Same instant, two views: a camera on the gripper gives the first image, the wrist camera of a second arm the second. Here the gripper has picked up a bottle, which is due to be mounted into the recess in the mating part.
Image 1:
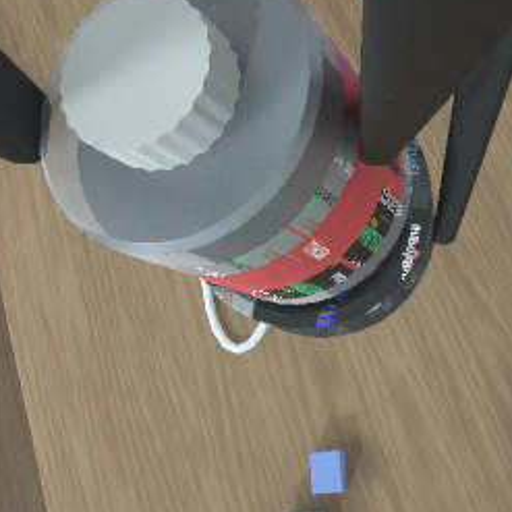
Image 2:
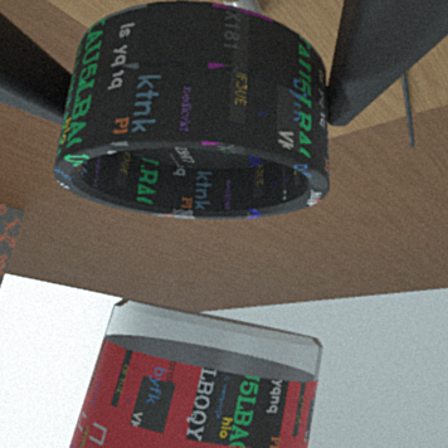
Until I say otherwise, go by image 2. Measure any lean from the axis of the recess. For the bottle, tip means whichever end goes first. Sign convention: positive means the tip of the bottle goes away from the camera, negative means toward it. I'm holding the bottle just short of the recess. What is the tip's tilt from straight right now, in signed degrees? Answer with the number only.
-3

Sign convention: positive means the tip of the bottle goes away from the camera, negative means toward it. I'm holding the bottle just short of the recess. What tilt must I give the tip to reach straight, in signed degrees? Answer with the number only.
3

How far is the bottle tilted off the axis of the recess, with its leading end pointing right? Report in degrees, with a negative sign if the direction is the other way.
+11

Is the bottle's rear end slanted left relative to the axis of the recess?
Yes

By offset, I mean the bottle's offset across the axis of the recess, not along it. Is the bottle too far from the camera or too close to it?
Too far from the camera, by 4.9 mm.

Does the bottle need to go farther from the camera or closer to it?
Closer to the camera, by 4.9 mm.
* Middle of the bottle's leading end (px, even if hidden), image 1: (303, 191)
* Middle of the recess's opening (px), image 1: (304, 199)
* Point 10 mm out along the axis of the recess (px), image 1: (298, 192)
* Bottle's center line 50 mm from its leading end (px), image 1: (221, 132)
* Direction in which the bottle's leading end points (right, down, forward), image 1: [0.32, 0.26, 0.91]
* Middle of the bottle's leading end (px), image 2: (221, 318)
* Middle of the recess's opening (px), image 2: (198, 190)
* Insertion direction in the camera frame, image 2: [0.00, -0.93, 0.37]
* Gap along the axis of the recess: 39.6 mm
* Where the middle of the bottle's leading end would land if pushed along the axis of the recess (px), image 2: (228, 196)
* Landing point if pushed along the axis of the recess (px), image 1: (326, 222)

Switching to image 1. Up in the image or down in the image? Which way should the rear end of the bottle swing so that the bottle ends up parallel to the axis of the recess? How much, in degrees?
Down, 1 degree
